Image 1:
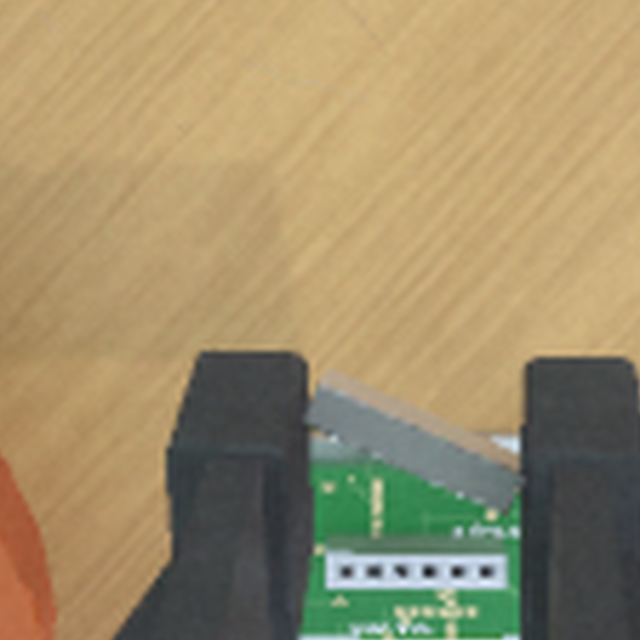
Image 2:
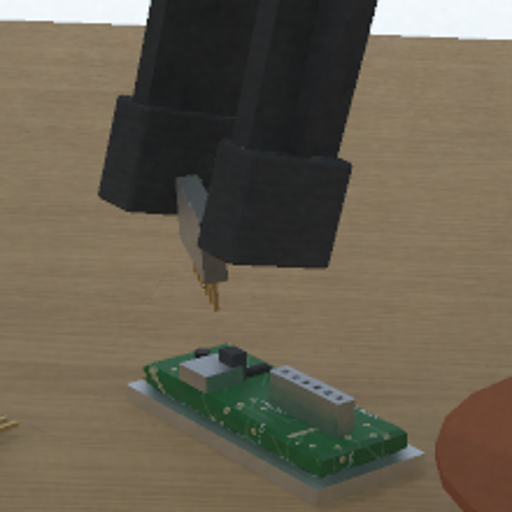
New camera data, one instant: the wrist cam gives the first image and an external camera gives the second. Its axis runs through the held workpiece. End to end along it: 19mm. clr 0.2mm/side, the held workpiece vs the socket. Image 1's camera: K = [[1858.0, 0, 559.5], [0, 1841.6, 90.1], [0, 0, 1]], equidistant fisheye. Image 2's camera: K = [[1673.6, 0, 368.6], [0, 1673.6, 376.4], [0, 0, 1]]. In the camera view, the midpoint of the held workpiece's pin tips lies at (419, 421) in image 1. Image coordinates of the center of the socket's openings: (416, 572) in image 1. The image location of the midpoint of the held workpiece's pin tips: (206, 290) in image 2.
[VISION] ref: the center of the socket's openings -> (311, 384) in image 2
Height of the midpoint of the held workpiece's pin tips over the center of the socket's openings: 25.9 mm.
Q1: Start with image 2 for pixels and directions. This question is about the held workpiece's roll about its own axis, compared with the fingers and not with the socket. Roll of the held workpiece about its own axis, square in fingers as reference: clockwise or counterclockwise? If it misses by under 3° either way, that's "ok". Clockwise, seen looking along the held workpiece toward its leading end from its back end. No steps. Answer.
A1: clockwise
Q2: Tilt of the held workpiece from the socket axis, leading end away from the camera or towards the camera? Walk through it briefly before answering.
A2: If it were straight, the held workpiece would be seen about 70° from end-on
It's seen about 64° from end-on
Its back end leans 70 - 64 = 6° towards the camera, so its leading end points away from the camera
Final answer: away
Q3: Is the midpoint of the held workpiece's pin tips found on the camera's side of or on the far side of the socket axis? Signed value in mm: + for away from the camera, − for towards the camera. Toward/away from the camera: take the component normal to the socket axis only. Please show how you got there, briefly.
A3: Image 2: leading end at (206, 290), socket at (311, 384)
Image 1: leading end at (419, 421), socket at (416, 572)
Let g be the gap along the axis, d the offset away from image 2's camera, and s the offset to the right in image 2
s ≈ -21.1 mm
In image 2 it looks 17.3 mm out along the axis: 0.92 g + 0.39 d + 0.01 s = 17.3
In image 1 it looks 0.7 mm across the axis (right is positive): 0.78 d - 0.63 s = 0.7
Solving: g = 25.9 mm, d = -16.1 mm
Final answer: -16.1
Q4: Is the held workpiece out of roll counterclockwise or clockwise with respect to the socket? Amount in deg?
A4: 24° clockwise
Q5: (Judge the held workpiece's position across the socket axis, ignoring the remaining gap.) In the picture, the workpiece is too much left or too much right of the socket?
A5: Too much left
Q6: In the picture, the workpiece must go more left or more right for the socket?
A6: More right
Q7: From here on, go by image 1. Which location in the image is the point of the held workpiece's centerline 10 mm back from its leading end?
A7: (416, 435)
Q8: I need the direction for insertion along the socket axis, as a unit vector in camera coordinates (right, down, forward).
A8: [-0.08, -0.09, 0.99]
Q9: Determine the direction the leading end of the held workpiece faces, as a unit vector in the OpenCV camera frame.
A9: [-0.04, 0.04, 1.00]
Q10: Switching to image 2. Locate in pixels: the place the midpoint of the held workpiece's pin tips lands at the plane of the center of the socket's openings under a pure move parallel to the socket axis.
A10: (206, 415)
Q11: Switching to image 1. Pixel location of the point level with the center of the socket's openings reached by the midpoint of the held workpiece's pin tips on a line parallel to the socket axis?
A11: (418, 365)
